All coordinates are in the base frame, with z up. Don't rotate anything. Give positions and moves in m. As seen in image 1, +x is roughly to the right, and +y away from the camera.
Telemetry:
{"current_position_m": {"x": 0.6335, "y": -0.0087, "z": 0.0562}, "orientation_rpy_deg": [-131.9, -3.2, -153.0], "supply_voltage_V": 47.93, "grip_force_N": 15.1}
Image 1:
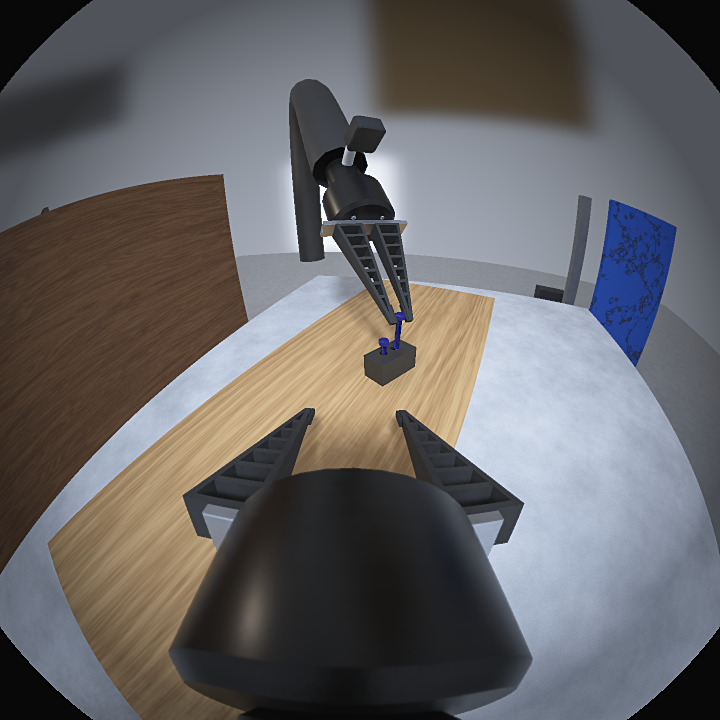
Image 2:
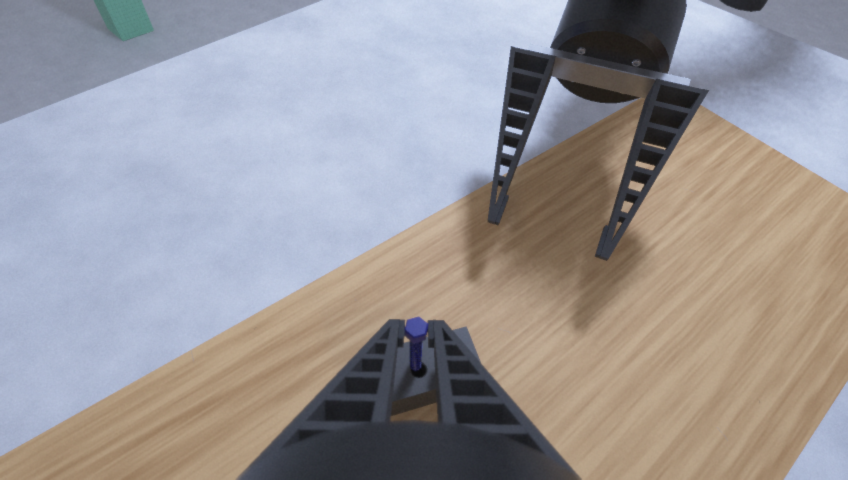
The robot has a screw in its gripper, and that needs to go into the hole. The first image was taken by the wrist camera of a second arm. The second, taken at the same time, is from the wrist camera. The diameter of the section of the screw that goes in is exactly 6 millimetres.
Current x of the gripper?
0.6335 m
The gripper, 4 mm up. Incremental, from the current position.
{"x": 0.0000, "y": 0.0000, "z": 0.0040}
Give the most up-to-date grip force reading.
15.1 N
